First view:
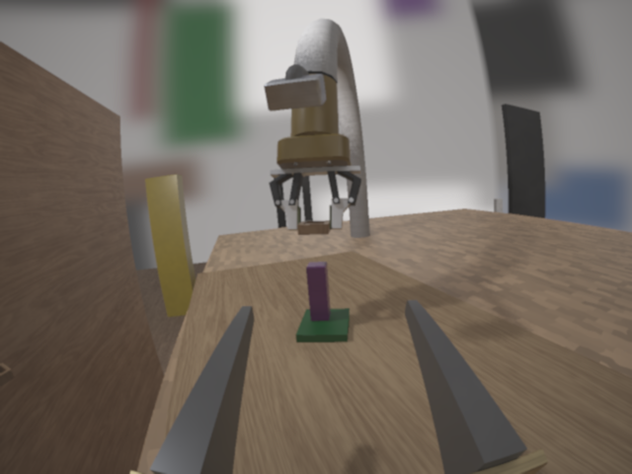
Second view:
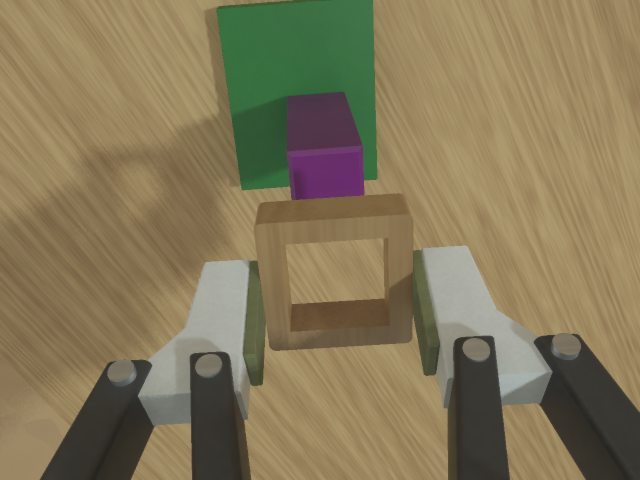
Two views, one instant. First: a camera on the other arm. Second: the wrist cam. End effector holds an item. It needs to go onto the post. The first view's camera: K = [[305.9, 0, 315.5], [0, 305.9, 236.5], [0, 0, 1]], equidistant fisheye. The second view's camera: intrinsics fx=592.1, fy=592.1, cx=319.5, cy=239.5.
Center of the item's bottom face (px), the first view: (315, 232)
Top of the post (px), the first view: (316, 264)
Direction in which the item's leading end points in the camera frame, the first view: [0.04, 0.99, 0.16]
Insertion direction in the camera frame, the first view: [0.08, 0.98, 0.17]
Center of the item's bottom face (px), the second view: (335, 261)
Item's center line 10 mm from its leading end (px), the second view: (337, 286)
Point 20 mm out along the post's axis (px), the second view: (332, 218)
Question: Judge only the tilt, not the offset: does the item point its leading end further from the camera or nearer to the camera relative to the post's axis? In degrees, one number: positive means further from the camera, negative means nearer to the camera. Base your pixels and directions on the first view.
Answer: 0
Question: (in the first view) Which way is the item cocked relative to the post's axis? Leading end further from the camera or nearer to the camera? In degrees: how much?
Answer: 0°
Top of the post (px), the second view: (327, 185)
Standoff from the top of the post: 32.4 mm
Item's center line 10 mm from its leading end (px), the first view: (314, 222)
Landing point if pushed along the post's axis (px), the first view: (317, 262)
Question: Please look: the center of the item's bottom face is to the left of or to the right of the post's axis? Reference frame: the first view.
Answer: Right
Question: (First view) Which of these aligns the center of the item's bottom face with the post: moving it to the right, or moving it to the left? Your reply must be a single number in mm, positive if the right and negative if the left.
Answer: -1.0
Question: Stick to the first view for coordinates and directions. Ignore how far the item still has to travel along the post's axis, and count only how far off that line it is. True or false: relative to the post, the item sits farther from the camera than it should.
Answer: True
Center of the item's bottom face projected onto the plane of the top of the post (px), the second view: (327, 201)
